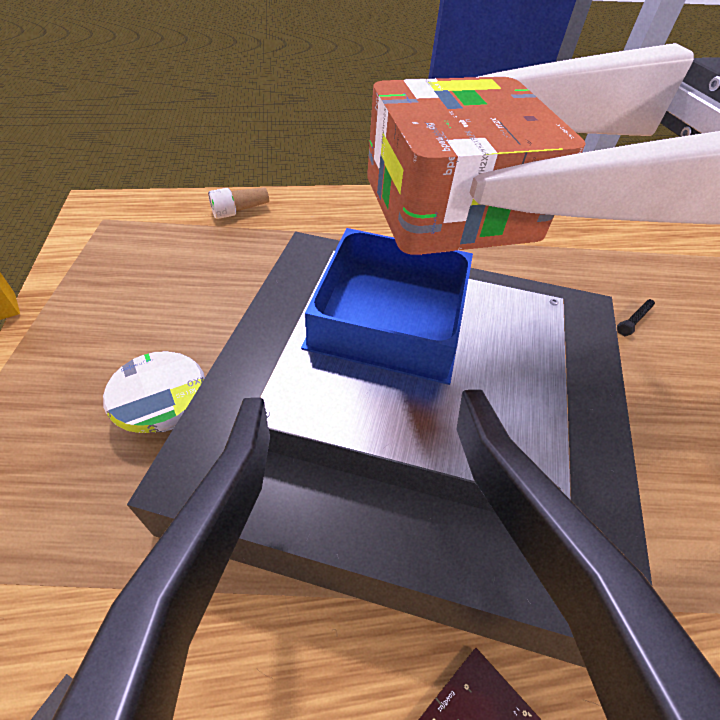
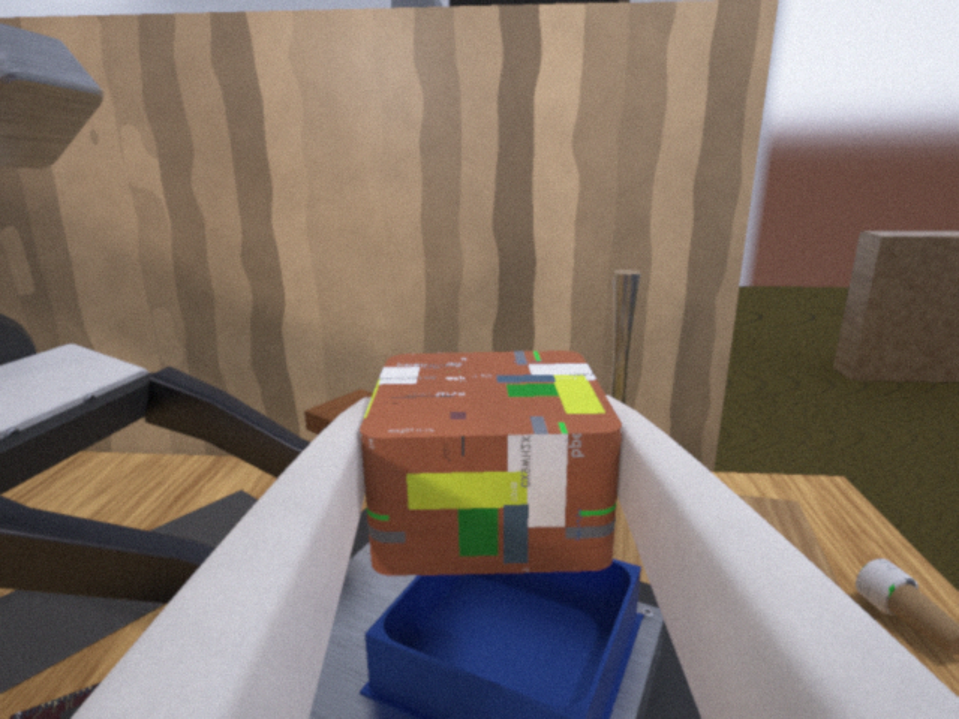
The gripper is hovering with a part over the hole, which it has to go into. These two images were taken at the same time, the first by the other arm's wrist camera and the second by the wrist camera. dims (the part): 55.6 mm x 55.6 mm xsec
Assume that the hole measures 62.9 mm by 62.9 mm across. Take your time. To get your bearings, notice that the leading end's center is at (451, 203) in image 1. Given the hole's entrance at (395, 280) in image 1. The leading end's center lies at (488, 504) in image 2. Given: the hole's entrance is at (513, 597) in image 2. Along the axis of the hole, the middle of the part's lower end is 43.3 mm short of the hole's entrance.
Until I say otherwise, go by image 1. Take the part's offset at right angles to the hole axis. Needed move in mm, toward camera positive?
-1.3 mm
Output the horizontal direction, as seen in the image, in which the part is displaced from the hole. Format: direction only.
right
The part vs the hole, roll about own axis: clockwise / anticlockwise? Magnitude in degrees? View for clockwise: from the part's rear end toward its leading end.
Anticlockwise, 28 degrees
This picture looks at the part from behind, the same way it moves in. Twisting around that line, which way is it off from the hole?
Counterclockwise.
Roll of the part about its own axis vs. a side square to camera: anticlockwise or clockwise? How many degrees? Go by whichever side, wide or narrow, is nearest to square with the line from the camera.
Anticlockwise, 27 degrees
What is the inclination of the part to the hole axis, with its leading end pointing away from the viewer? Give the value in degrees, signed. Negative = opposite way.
1
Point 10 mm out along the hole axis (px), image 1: (397, 263)
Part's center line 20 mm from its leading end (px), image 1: (462, 152)
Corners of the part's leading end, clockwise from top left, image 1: (364, 171), (489, 162), (550, 240), (402, 256)
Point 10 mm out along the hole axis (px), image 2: (513, 571)
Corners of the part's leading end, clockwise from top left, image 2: (395, 457), (574, 453), (617, 570), (367, 576)
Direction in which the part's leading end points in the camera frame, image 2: [0.01, 0.95, 0.32]
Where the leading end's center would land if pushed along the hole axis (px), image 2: (488, 634)
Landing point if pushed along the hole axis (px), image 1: (431, 289)
